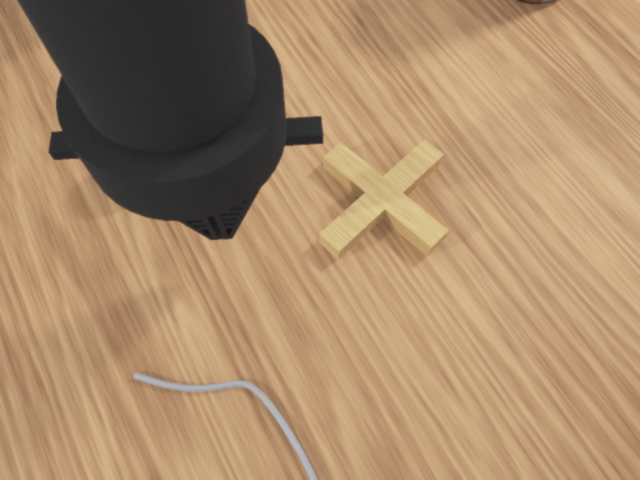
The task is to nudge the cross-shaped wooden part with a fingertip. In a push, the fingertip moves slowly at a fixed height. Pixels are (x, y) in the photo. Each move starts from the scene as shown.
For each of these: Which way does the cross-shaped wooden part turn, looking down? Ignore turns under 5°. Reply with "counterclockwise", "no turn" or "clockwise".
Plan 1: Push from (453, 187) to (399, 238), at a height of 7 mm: clockwise
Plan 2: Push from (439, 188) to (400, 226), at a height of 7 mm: clockwise
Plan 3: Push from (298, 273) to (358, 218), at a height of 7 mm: no turn
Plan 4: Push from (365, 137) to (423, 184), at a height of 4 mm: clockwise
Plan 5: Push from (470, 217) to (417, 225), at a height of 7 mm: clockwise
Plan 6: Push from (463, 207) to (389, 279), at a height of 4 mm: clockwise
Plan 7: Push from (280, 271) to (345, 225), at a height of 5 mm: no turn
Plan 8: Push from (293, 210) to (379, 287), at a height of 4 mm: counterclockwise
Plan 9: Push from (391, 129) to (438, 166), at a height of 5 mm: clockwise
